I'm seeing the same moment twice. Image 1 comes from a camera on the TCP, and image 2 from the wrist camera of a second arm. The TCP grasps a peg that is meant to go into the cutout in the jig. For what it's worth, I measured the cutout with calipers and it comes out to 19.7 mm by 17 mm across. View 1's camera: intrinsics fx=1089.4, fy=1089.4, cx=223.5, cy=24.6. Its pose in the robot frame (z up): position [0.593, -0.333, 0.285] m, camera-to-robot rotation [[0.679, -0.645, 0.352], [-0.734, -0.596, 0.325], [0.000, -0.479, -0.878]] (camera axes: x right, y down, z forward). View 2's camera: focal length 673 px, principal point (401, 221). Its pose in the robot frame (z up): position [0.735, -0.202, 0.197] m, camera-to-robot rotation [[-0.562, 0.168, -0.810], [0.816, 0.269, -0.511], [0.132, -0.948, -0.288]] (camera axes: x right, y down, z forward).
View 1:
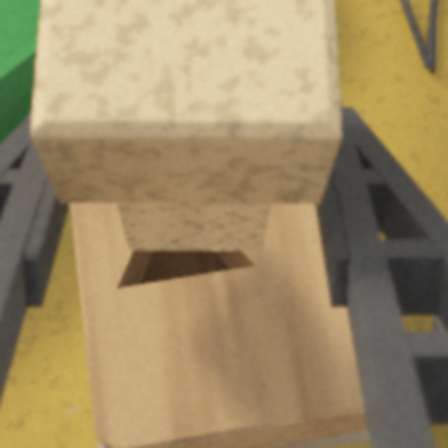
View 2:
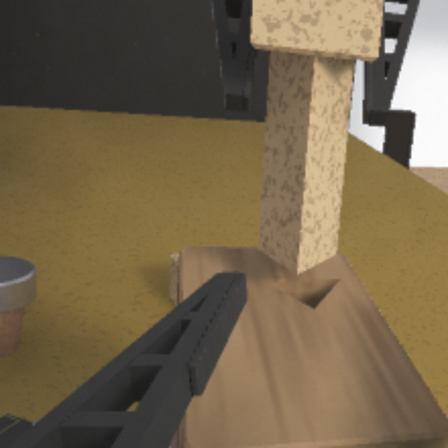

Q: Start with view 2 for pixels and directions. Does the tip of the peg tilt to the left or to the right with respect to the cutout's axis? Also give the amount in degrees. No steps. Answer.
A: 1 degree right
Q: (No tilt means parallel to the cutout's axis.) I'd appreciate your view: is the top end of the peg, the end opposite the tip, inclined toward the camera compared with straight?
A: No
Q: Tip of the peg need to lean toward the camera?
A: No
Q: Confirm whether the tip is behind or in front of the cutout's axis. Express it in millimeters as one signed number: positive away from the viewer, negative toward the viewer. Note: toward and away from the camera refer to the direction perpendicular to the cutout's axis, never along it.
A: -1.4
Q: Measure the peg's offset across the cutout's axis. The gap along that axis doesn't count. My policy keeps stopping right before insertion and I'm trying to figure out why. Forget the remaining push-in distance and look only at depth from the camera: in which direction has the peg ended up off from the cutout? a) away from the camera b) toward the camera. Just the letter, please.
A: b
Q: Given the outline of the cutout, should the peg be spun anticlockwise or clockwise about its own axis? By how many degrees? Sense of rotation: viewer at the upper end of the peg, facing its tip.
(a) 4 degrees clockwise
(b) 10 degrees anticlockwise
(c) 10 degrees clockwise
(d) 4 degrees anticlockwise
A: b
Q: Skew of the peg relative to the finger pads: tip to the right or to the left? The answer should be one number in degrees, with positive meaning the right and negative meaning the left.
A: 1
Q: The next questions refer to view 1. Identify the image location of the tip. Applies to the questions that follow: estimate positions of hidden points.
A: (196, 212)
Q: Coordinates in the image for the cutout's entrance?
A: (180, 238)
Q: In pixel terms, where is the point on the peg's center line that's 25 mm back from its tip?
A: (194, 153)
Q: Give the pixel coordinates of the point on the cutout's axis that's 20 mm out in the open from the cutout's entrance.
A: (174, 190)
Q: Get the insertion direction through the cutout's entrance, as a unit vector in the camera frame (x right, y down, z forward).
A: [0.00, 0.48, 0.88]
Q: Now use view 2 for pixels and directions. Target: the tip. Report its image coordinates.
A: (297, 259)
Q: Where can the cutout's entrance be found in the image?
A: (305, 288)
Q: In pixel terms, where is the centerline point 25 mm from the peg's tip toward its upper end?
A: (305, 149)
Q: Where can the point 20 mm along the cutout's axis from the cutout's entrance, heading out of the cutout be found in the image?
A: (313, 205)
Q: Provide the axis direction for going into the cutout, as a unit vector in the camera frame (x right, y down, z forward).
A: [-0.13, 0.95, 0.29]
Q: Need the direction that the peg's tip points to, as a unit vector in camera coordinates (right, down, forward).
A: [-0.11, 0.96, 0.24]
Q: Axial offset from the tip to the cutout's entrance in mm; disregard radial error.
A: 7.5 mm
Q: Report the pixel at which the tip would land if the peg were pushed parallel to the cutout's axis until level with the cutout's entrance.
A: (294, 289)
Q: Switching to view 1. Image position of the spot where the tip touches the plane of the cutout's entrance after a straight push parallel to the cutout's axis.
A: (197, 230)
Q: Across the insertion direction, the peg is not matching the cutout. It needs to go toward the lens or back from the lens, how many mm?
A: Toward the lens, 1.0 mm.
